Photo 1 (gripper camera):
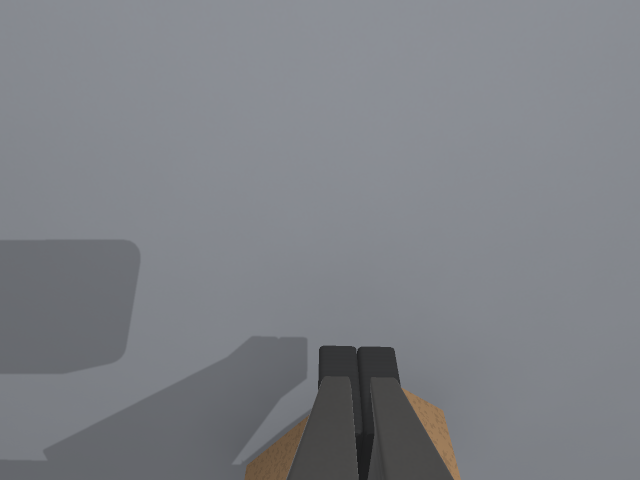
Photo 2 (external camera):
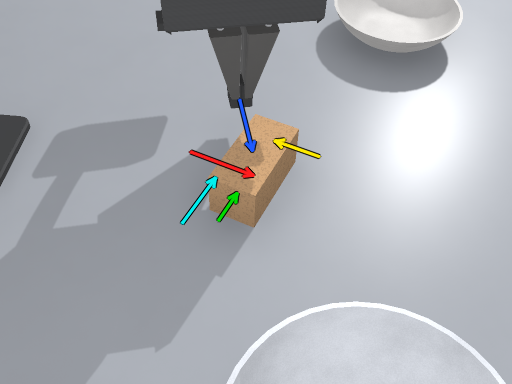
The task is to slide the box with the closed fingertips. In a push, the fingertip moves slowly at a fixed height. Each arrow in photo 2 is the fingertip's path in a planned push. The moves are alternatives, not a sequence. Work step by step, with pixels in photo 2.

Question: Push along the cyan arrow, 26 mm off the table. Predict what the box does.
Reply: Center of mass: (254, 169)
Path: (182, 222) to (215, 178)
Looking along the push, its line passes 18 mm left of the center of mass.
Pushing on the left turns it clockwise.
Answer: It slides, and turns clockwise by about 15° (seen from above).

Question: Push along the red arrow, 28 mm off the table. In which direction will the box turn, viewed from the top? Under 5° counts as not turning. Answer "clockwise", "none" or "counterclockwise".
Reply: Center of mass: (254, 169)
Path: (191, 152) to (252, 175)
Looking along the push, its line passes 15 mm right of the center of mass.
Pushing on the right turns it counterclockwise.
Answer: counterclockwise

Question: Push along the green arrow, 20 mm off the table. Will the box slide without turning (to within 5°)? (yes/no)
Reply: Center of mass: (254, 169)
Path: (218, 220) to (236, 193)
The line of the push goes through the center of mass.
That leaves almost no lever to turn it.
Answer: yes
